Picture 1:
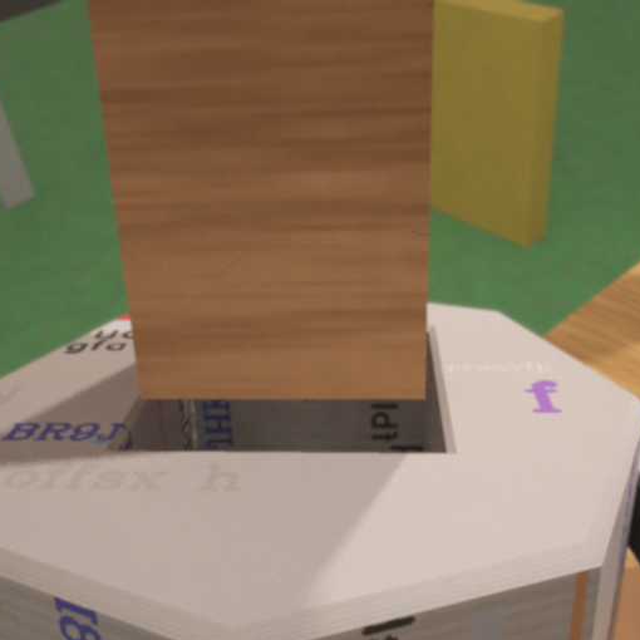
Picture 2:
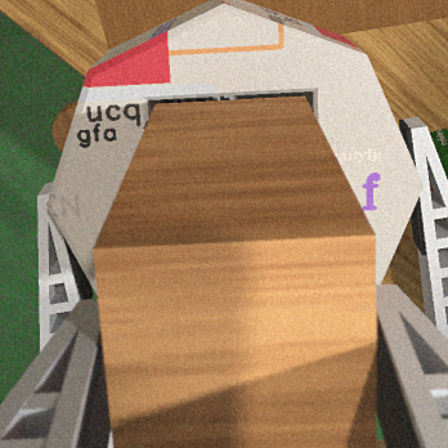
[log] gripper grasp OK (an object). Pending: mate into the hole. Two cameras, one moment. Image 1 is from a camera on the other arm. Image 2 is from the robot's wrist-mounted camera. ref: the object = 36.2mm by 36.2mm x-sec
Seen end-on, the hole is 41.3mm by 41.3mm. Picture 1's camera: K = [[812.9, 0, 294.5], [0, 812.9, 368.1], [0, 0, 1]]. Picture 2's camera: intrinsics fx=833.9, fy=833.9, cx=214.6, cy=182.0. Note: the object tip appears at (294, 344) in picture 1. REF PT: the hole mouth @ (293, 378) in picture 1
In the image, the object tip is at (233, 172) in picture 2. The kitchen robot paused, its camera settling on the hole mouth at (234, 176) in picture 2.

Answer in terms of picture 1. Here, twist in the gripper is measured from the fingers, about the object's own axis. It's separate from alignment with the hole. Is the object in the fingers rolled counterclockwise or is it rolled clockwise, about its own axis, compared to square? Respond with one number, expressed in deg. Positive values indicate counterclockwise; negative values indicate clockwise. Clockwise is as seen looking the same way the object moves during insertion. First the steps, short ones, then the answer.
Across its tip, its midline runs from (173, 345) to (418, 344)
Square in the fingers, that would run from (173, 345) to (418, 344)
So it's rolled about 0°
So: 0

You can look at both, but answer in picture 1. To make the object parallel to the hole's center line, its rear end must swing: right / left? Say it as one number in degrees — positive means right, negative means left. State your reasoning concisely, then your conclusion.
Tip at (294, 344)
30 mm back along its center line: (283, 133)
If it were straight, that would be at (283, 133)
The difference has a component of 0.1 px right
At about 7.59 px/mm, that's 0.1 / 7.59 = 0.0 mm
Its rear end leans asin(0.0 / 30) = 0° that way
So: 0

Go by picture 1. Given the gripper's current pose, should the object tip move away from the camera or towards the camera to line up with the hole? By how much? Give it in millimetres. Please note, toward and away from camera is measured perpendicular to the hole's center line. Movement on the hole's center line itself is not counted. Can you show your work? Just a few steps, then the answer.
Picture 1: tip at (294, 344), hole at (293, 378)
Picture 2: tip at (233, 172), hole at (234, 176)
Let g be the gap along the axis, d the offset away from picture 1's camera, and s the offset to the right in picture 1
s ≈ 0.3 mm
In picture 1 it looks 4.9 mm out along the axis: 0.91 g + 0.41 d = 4.9
In picture 2 it looks -1.2 mm out along the axis: 0.27 g - 0.95 d - 0.13 s = -1.2
Solving: g = 4.3 mm, d = 2.4 mm
So: 2.4 mm towards

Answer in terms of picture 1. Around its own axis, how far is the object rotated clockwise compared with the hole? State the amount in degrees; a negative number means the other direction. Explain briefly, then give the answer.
Across its tip, its midline runs from (173, 345) to (418, 344)
Matched to the hole, that would run from (173, 345) to (418, 344)
So it's rolled about 0°
So: 0

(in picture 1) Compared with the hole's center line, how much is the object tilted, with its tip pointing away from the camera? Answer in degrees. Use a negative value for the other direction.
0

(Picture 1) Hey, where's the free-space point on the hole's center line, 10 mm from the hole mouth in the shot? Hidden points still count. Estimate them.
(290, 313)

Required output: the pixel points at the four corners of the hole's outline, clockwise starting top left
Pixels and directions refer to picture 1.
(185, 328), (429, 326), (447, 449), (114, 447)

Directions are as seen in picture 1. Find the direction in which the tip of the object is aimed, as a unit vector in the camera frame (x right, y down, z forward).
[0.04, 0.91, 0.40]

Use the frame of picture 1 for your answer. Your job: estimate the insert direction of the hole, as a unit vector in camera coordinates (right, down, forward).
[0.05, 0.91, 0.40]

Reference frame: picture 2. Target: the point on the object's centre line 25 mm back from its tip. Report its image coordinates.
(234, 202)

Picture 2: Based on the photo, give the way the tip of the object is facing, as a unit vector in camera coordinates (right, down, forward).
[0.01, -0.28, 0.96]

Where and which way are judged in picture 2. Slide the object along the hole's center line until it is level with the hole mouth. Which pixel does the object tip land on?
(233, 167)

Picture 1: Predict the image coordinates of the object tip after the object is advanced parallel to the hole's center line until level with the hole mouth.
(295, 371)
